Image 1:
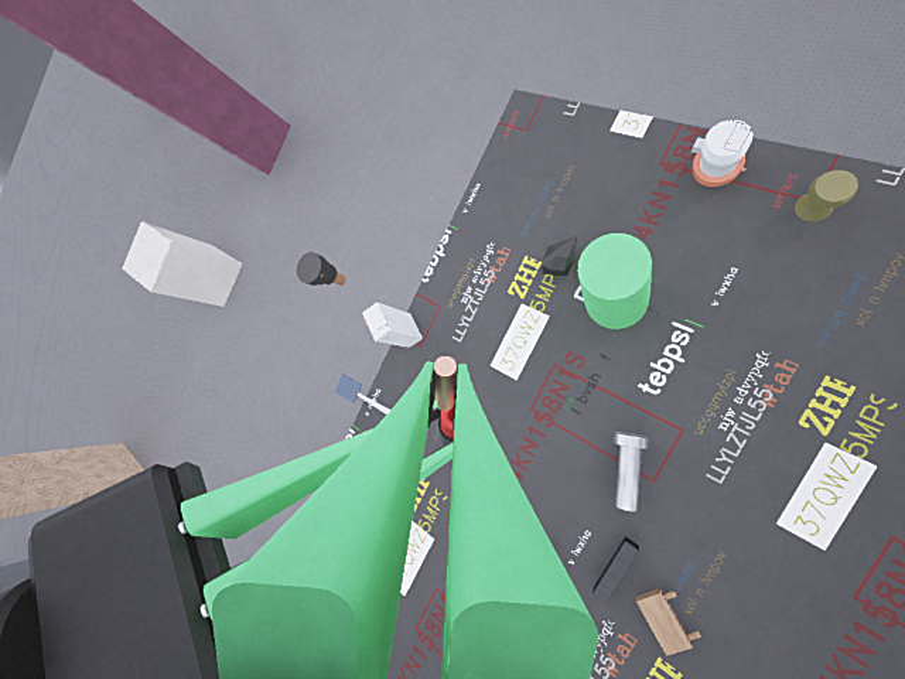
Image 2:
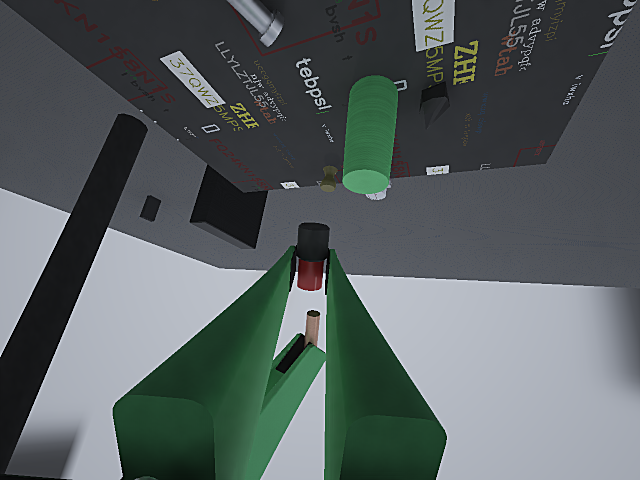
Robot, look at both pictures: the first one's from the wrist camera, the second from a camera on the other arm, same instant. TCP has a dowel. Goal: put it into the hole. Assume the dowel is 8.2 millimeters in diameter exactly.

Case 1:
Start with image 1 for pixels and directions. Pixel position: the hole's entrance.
[456, 414]
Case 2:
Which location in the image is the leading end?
[444, 402]
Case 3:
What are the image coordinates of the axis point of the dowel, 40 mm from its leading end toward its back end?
[445, 368]
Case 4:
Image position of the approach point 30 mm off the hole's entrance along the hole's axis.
[458, 394]
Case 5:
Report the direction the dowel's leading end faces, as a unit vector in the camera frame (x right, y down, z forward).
[-0.02, 0.46, 0.89]
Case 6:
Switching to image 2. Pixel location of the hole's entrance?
[309, 285]
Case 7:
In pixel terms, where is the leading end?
[313, 313]
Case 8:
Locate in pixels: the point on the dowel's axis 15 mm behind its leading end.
[311, 335]
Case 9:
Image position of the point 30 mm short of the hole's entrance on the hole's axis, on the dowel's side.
[305, 329]
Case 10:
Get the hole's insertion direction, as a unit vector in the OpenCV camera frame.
[0.09, -0.97, -0.23]
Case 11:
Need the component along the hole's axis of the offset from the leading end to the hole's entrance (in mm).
15.8 mm
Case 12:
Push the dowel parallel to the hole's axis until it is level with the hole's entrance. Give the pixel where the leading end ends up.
[315, 289]
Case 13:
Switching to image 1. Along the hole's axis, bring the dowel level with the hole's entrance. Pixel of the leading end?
[444, 412]
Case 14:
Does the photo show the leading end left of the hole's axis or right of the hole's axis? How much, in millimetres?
Left, 5.9 mm
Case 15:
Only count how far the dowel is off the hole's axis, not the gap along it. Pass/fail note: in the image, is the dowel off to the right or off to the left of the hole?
Off to the left
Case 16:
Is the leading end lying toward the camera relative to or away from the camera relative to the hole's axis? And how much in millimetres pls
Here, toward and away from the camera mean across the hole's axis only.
Away, 0.6 mm
